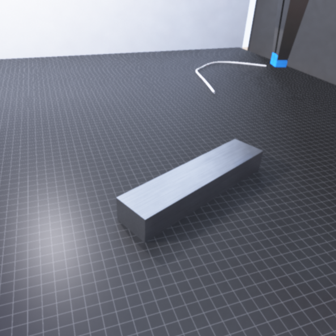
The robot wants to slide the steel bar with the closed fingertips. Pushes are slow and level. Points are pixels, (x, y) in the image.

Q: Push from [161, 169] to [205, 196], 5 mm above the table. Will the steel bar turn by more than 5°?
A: Yes.
